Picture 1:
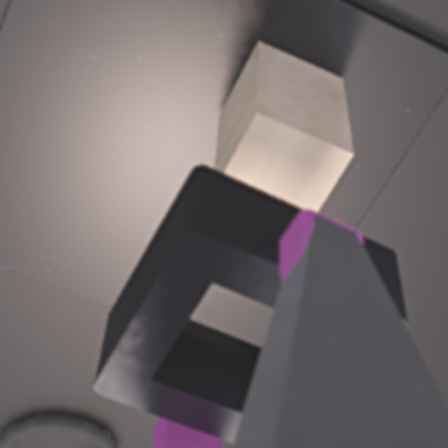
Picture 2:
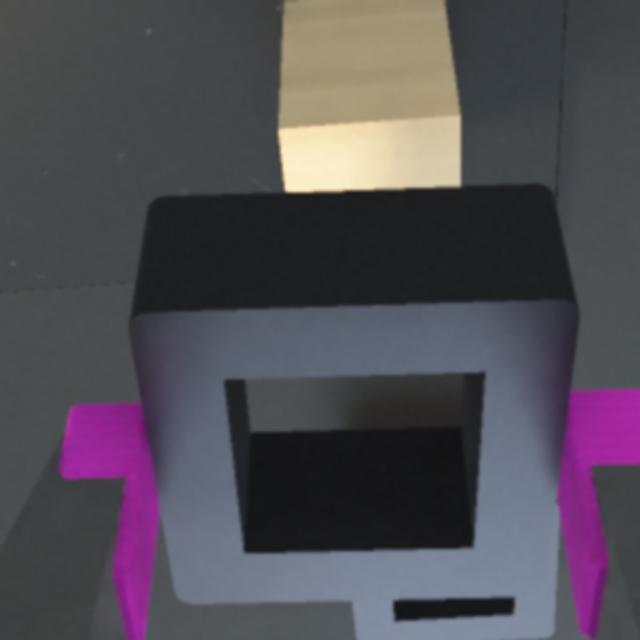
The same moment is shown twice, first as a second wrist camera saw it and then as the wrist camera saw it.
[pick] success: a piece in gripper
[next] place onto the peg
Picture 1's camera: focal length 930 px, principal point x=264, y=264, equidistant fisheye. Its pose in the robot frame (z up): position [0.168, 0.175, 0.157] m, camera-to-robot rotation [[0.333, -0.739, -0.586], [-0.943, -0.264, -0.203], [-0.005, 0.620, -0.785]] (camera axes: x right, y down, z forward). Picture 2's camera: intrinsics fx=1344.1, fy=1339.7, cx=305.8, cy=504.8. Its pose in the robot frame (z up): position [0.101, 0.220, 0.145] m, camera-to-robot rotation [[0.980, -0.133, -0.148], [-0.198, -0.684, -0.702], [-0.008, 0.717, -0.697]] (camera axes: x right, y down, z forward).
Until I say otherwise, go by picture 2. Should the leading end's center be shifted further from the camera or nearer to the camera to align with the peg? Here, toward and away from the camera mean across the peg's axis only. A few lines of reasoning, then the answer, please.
Picture 2: leading end at x=353, y=347, peg at x=373, y=200
Picture 1: leading end at x=247, y=286, peg at x=281, y=174
Let g be the gap along the axis, d the offset away from picture 2's camera, and s the offset to the right in picture 2
s ≈ -2.3 mm
In picture 2 it looks 11.7 mm out along the axis: 0.55 g + 0.84 d + 0.01 s = 11.7
In picture 1 it looks -5.0 mm across the axis (right is positive): 0.88 d + 0.48 s = -5.0
Solving: g = 28.1 mm, d = -4.4 mm
Final answer: further
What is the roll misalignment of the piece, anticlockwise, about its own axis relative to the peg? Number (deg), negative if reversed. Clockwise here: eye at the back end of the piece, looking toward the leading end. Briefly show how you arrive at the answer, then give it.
Across its leading end, its midline runs from x=169, y=352 to x=539, y=341
Matched to the peg, that would run from x=170, y=359 to x=540, y=335
So it's rolled about 3° clockwise
Final answer: -3
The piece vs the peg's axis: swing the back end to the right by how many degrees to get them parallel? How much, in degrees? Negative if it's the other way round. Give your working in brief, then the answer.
Leading end at x=353, y=347
10 mm back along its center line: x=355, y=429
If it were straight, that would be at x=355, y=429
The difference has a component of 0.0 px to the left
At about 13.0 px/mm, that's 0.0 / 13.0 = 0.0 mm
Its back end leans asin(0.0 / 10) = 0° that way
Final answer: 0
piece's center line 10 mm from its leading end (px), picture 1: x=246, y=336
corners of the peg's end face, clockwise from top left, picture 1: x=256, y=112, x=353, y=154, x=304, y=232, x=211, y=195
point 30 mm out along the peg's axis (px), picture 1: x=284, y=294
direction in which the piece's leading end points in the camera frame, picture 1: [0.00, -0.62, 0.78]
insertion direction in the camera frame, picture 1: [0.00, -0.62, 0.78]
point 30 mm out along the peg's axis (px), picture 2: x=383, y=399
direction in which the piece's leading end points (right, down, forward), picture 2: [0.01, -0.72, 0.70]
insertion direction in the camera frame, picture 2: [0.01, -0.72, 0.70]
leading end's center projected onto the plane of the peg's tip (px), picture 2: x=348, y=162
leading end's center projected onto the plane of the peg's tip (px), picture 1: x=251, y=175
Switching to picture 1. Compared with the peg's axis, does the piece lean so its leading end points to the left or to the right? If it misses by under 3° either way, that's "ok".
ok
